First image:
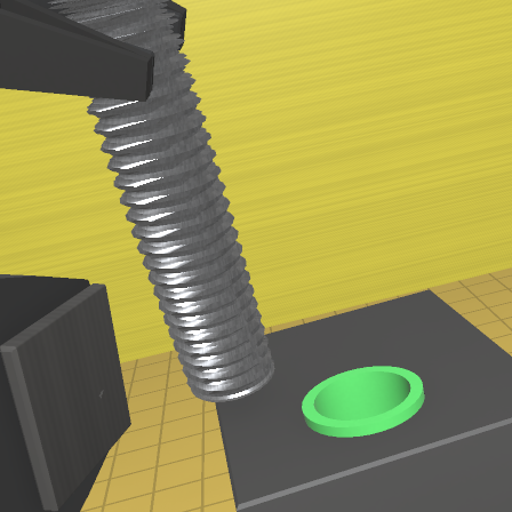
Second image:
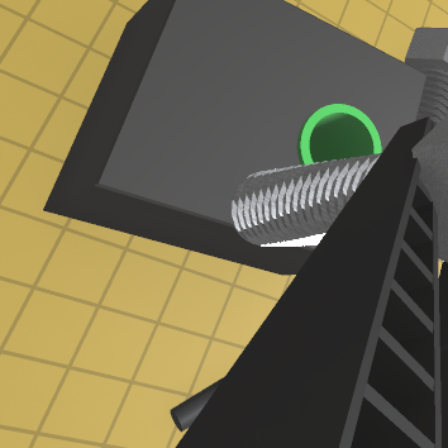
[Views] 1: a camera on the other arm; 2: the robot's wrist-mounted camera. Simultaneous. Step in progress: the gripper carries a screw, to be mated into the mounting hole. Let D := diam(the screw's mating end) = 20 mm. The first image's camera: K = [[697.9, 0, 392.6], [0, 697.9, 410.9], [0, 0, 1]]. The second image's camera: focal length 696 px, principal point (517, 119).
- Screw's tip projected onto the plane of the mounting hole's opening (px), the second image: (258, 209)
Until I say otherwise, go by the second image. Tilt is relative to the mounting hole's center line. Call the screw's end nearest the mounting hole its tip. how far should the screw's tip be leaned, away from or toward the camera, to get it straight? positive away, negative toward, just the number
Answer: +6°
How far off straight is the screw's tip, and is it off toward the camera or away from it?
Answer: 6°, toward the camera
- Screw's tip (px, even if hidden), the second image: (264, 208)
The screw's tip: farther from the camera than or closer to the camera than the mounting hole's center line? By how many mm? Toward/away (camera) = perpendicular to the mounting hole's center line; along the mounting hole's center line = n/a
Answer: Closer, 29.1 mm
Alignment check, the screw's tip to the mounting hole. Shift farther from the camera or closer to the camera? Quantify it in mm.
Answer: Farther, 29.1 mm
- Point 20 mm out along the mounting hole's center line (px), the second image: (378, 136)
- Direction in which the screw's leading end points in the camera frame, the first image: [0.13, 0.80, 0.59]
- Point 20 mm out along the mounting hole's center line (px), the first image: (343, 307)
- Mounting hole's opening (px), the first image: (362, 394)
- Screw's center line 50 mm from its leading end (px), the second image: (382, 197)
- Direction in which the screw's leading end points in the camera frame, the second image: [-0.75, 0.13, 0.65]
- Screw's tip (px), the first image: (233, 379)
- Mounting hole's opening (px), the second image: (342, 147)
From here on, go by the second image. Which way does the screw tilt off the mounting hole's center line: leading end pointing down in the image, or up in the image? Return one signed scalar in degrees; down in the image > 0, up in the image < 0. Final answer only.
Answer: -4
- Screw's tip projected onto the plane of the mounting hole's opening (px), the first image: (237, 393)
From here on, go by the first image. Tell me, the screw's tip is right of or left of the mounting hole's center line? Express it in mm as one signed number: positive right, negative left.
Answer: -26.4
